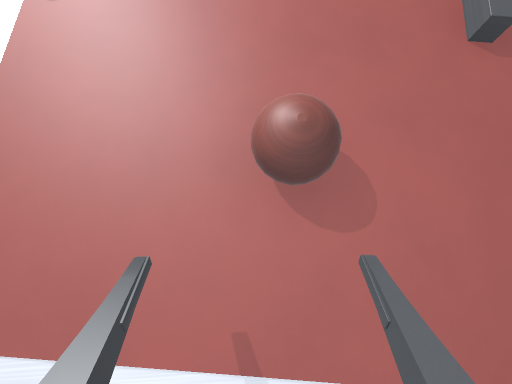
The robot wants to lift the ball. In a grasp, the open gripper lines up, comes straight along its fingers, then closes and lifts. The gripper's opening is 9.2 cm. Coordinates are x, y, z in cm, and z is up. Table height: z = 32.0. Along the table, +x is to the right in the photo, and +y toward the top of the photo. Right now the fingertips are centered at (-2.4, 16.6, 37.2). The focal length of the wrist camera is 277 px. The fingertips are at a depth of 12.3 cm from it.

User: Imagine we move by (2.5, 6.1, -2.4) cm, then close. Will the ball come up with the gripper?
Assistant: Yes.
